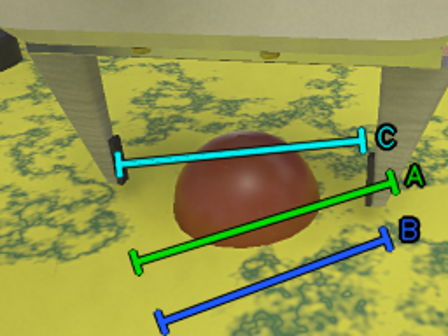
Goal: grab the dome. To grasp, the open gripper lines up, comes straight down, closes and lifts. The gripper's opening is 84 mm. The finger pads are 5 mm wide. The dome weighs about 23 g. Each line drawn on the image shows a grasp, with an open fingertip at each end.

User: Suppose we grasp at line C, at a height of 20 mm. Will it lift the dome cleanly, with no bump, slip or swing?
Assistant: No.
